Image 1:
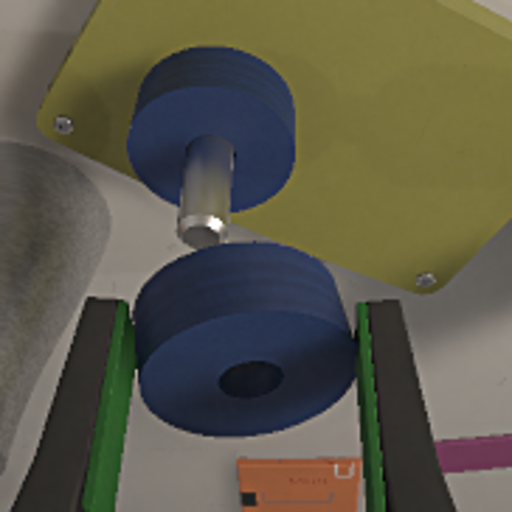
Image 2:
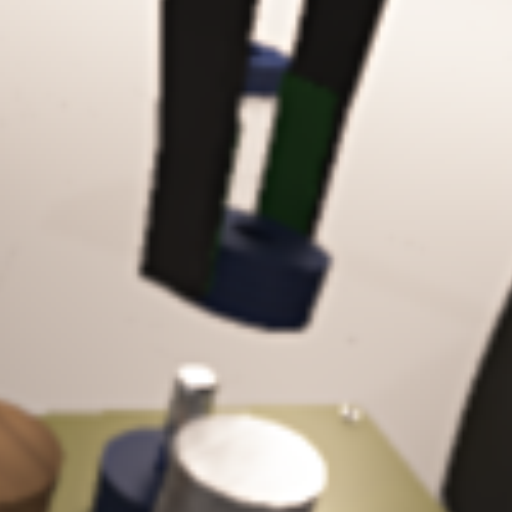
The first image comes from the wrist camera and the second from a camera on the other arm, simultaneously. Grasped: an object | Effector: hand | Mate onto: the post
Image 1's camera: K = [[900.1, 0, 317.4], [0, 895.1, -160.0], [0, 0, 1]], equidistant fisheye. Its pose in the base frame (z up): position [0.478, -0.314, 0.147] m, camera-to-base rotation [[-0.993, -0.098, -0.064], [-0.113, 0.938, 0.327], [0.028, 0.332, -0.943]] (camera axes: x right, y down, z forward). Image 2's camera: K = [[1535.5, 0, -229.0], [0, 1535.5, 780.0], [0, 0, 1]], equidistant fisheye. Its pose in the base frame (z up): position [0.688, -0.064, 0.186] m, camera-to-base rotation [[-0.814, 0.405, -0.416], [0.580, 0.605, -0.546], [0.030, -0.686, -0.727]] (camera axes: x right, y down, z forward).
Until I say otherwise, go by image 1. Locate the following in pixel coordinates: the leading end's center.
(236, 310)
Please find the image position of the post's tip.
(201, 237)
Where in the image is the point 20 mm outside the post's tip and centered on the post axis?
(191, 333)
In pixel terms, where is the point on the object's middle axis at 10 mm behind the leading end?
(247, 362)
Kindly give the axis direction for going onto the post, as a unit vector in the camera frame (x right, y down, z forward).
[-0.03, -0.33, 0.94]
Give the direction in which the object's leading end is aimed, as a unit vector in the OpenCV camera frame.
[-0.21, -0.33, 0.92]
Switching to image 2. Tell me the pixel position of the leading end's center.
(233, 298)
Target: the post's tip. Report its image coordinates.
(197, 376)
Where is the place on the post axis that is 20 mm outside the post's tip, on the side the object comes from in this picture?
(218, 283)
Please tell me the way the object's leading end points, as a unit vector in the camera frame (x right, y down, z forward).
[-0.17, 0.76, 0.63]
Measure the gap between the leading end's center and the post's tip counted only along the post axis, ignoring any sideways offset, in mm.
15.2 mm
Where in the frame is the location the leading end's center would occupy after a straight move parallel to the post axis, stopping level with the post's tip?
(217, 367)
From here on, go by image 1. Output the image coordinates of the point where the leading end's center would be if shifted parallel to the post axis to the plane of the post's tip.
(240, 239)
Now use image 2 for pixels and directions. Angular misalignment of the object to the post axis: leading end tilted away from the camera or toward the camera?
Toward
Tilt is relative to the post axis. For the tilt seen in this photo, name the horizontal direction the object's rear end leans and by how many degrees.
Right, 5.3°
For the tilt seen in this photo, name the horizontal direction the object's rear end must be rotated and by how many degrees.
Left, 5.3°
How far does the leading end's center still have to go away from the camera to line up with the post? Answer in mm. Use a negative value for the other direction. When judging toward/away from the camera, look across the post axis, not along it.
-5.3
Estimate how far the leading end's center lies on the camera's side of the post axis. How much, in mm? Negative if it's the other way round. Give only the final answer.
-5.3
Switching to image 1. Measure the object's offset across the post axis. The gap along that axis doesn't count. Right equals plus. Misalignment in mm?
6.1 mm
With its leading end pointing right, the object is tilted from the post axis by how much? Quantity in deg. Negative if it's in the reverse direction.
-10.7
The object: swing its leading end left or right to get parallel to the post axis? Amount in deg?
Right, 10.7 degrees
